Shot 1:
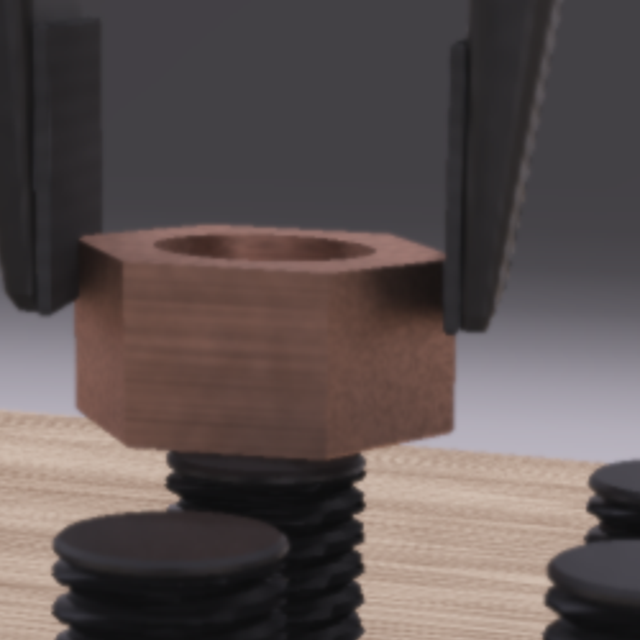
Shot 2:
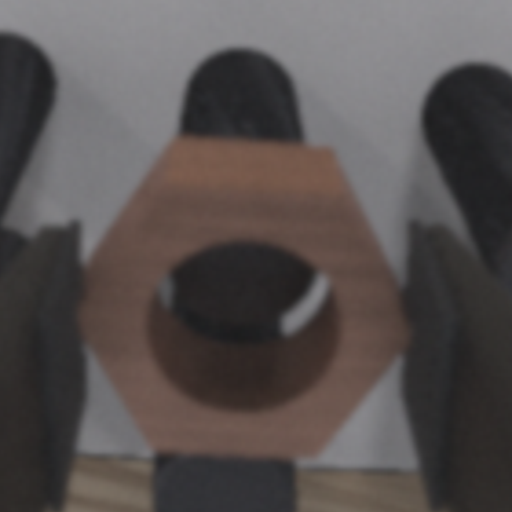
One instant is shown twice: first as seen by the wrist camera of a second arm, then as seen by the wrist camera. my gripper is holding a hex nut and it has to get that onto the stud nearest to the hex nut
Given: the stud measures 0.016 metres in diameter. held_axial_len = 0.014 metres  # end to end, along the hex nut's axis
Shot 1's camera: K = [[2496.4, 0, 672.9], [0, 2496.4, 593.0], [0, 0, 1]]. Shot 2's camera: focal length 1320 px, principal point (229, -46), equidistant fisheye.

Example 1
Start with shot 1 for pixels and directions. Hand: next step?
It's lined up and straight, so guide it straight on.
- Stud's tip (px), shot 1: (266, 452)
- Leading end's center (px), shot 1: (264, 423)
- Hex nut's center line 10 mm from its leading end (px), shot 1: (264, 294)
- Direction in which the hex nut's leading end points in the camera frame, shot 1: [-0.05, 0.97, 0.25]
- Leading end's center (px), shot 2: (242, 267)
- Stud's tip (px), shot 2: (244, 257)
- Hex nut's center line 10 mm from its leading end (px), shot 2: (243, 311)
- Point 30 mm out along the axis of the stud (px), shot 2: (248, 407)
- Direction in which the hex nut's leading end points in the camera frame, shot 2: [0.00, -0.16, 0.99]
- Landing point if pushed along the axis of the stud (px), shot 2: (242, 258)
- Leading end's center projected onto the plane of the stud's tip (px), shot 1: (263, 452)
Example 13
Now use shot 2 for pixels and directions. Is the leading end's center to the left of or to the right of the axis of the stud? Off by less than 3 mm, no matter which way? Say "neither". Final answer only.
neither
